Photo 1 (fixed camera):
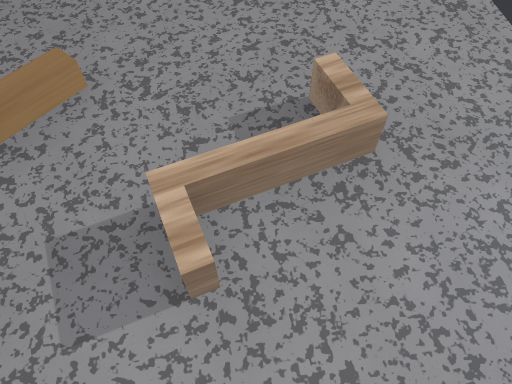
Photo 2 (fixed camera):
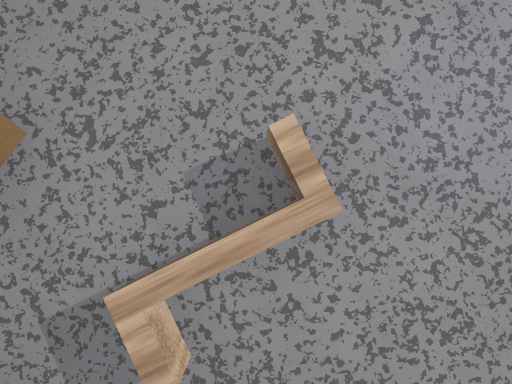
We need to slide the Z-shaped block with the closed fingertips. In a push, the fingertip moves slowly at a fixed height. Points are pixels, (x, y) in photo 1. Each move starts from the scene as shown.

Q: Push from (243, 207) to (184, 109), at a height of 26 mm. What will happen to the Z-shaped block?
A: It slides, and turns clockwise by about 40° (seen from above).

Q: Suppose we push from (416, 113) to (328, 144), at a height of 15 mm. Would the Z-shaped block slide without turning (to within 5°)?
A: Yes.

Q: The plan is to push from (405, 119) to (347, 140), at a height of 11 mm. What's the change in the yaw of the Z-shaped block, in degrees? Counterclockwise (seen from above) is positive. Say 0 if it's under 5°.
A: 0

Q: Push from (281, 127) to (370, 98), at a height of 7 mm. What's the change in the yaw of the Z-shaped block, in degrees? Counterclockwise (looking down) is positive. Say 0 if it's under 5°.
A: -7

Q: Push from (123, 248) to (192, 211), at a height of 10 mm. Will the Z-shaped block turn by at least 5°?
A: No.

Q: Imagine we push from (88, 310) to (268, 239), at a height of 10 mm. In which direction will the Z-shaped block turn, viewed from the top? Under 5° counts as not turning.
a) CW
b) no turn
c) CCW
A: c

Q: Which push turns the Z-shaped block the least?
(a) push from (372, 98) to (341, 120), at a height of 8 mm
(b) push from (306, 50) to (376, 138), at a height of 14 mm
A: (a)

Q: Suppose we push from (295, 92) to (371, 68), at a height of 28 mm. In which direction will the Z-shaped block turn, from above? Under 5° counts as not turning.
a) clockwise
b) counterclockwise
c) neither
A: a

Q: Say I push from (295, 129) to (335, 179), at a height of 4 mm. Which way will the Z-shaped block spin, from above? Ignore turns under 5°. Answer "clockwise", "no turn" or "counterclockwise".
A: clockwise

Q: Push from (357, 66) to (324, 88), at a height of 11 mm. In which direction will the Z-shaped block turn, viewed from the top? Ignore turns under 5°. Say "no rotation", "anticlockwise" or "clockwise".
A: no rotation

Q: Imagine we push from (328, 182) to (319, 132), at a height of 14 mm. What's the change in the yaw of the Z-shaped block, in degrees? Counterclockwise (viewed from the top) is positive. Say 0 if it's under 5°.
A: 17

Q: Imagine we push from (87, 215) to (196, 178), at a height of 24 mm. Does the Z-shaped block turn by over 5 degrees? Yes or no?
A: No

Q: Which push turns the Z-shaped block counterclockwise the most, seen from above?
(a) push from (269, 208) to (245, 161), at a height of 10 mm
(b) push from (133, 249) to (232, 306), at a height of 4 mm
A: (b)
